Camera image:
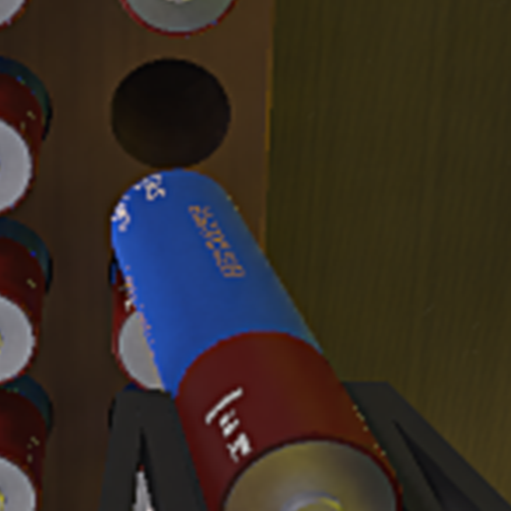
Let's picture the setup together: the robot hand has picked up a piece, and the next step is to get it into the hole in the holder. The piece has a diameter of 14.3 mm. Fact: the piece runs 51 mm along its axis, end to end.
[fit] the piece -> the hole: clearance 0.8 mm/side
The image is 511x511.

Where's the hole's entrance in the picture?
[169, 114]
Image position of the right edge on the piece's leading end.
[235, 218]
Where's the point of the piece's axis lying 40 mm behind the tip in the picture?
[272, 437]
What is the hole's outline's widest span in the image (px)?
121 px
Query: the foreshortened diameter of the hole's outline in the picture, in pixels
111 px
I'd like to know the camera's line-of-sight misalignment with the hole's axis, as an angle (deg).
20.3°
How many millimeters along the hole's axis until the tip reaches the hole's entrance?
27 mm
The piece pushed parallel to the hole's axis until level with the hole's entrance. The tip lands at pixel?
[166, 140]
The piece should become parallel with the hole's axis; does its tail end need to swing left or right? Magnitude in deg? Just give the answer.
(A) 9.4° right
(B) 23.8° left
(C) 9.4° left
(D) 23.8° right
C
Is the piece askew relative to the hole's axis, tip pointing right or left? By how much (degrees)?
Left, 9.4°
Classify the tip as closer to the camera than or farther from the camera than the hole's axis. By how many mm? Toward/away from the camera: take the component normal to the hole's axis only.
Farther, 4 mm
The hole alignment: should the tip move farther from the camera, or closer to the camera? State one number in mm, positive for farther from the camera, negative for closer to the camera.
-4
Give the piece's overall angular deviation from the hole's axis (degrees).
9.5°
